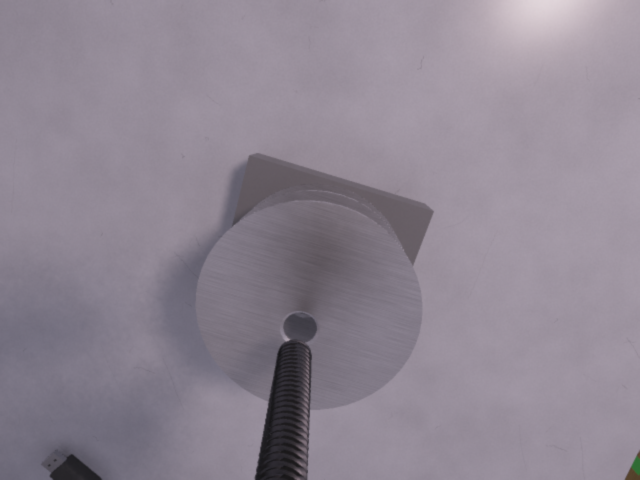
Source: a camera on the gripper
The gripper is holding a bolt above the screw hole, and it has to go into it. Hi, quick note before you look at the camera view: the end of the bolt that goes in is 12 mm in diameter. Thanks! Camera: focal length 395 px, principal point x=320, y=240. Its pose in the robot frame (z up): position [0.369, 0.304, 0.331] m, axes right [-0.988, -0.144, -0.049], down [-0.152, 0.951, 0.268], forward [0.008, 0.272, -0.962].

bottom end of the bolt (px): x=294, y=353
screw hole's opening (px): x=299, y=329
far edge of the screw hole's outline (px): x=296, y=344
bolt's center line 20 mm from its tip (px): x=290, y=392
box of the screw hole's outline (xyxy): [282, 313, 316, 344]
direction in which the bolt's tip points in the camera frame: [0.00, -0.29, 0.96]
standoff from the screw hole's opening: 15.4 mm
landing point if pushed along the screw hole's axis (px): x=299, y=331
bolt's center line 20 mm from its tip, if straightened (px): x=287, y=390

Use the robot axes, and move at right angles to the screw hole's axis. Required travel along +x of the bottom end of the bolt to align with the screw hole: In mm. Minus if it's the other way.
-0.1

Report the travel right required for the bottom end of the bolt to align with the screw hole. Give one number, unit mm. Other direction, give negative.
0.0

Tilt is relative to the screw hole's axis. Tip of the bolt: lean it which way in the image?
Right

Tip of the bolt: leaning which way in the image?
Left

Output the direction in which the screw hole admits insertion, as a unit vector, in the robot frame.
[0.00, 0.00, -1.00]

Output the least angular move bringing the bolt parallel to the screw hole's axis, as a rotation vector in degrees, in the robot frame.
[1, 3, 0]

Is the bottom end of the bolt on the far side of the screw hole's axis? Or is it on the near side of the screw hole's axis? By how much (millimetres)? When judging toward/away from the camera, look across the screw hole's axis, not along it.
1.0 mm to the far side

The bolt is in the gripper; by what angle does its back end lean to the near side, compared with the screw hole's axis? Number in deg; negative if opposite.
-1

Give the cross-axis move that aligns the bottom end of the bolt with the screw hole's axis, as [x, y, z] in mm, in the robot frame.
[-0.1, -1.0, 0.0]
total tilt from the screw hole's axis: 3°
